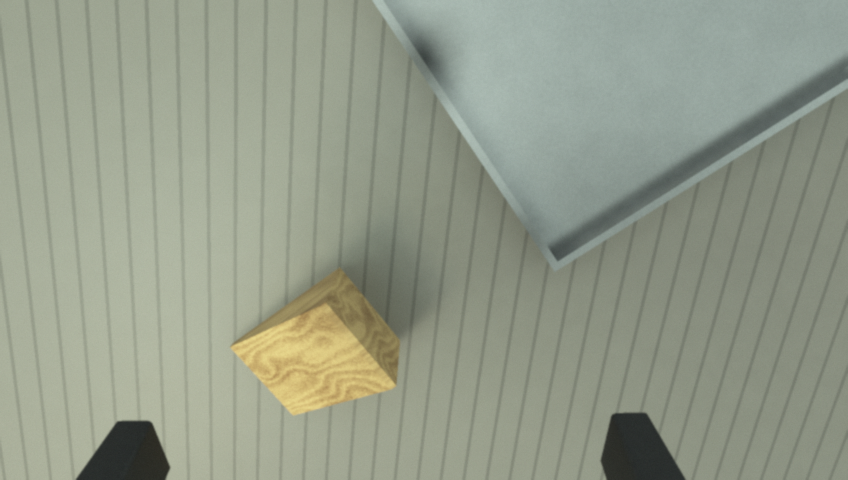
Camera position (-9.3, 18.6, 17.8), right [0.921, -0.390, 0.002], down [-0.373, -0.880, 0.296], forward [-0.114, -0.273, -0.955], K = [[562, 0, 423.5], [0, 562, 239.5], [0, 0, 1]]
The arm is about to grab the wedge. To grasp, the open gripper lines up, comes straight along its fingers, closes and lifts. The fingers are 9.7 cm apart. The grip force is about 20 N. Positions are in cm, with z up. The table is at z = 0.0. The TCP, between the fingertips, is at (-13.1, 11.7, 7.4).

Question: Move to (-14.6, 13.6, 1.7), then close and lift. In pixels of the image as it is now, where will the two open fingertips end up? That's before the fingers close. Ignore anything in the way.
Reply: (170, 293) and (483, 287)

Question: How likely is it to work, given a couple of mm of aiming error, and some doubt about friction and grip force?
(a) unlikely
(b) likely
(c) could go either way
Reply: a

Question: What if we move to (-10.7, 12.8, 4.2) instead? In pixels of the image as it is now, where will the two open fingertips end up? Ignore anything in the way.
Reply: (272, 302) and (642, 296)

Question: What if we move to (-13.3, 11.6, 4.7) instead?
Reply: (203, 384) and (568, 378)
